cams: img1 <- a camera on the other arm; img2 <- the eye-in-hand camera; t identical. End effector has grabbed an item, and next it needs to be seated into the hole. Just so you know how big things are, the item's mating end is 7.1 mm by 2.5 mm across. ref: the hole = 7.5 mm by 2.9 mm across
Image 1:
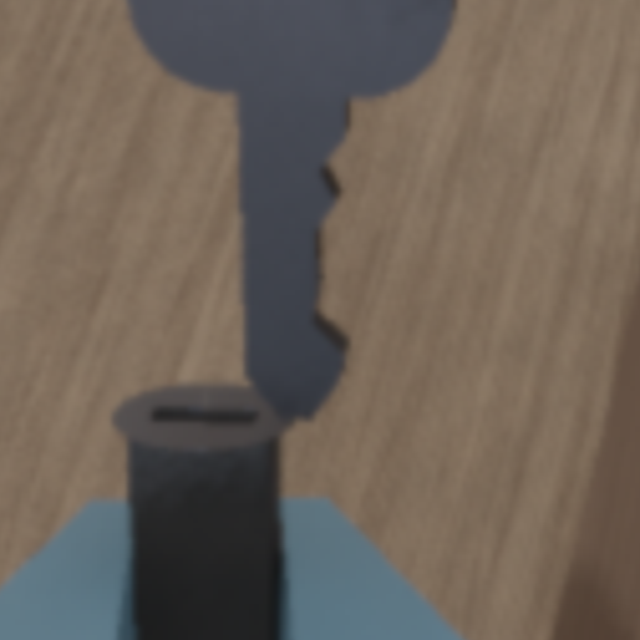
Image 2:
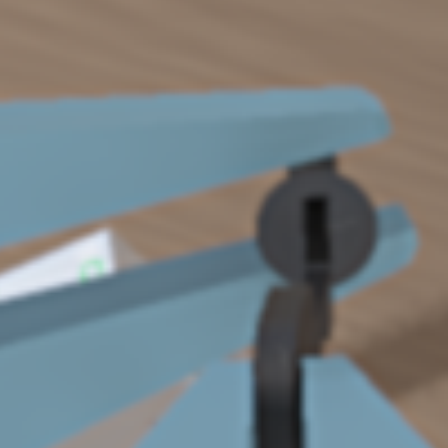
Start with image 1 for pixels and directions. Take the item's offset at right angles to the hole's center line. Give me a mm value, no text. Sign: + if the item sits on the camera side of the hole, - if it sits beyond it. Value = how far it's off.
1

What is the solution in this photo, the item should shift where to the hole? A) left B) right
A

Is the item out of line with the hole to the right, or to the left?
right

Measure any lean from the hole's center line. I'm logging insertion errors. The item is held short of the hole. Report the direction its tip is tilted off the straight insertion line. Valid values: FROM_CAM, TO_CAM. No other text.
FROM_CAM

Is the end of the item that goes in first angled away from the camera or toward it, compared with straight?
away
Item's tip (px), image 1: [299, 411]
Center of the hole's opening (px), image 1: [204, 415]
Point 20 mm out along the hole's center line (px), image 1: [197, 138]
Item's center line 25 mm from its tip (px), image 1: [293, 69]
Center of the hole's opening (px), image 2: [316, 229]
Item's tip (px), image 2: [322, 292]
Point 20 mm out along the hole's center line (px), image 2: [321, 286]
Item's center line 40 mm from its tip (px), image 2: [280, 439]
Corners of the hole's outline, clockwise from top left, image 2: [300, 196], [328, 194], [332, 263], [305, 264]
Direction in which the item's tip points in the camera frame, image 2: [0.12, -0.31, 0.94]
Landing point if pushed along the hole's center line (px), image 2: [322, 290]
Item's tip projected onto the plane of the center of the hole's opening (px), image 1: [299, 419]

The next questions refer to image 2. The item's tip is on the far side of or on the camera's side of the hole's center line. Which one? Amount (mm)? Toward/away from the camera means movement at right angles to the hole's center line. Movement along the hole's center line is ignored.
Far side, 7 mm
